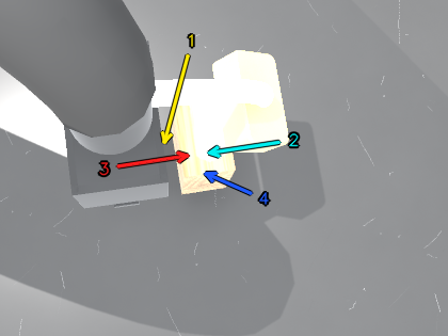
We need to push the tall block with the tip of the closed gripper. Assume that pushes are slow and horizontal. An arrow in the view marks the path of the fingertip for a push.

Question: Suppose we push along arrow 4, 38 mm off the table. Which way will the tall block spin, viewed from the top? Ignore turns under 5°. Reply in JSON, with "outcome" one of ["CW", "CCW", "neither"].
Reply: {"outcome": "CW"}

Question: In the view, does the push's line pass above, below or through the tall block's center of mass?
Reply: Below it

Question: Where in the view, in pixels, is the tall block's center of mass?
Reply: (200, 146)
